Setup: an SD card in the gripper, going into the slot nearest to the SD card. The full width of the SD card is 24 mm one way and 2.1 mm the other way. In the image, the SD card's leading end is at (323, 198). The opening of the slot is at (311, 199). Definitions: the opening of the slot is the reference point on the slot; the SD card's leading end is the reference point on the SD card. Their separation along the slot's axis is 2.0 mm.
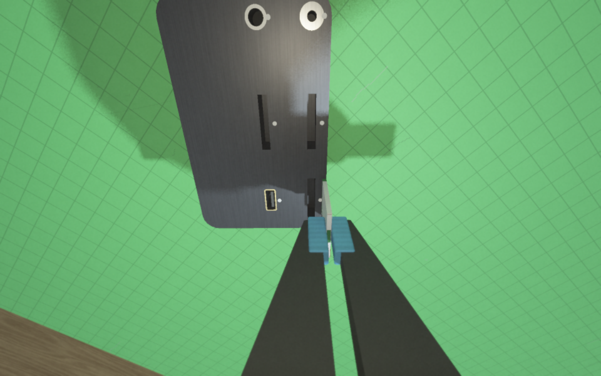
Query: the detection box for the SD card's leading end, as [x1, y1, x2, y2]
[321, 178, 326, 217]
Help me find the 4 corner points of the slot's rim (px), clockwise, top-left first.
(307, 178), (315, 178), (314, 219), (307, 219)
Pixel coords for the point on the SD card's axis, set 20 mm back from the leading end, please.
(326, 220)
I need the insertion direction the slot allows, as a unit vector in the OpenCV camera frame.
[0.01, -0.47, 0.88]
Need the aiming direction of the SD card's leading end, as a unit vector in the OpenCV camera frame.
[0.01, -0.47, 0.88]
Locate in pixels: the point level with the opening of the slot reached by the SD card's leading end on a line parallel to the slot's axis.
(323, 196)
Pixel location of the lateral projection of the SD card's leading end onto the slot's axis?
(311, 201)
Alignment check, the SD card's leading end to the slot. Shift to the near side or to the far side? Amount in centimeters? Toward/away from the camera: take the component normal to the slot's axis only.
0.12 cm to the far side
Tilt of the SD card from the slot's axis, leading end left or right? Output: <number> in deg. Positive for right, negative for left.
0.1
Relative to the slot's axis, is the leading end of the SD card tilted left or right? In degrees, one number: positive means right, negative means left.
0.1
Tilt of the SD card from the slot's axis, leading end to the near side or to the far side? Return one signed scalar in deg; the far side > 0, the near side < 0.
0.0
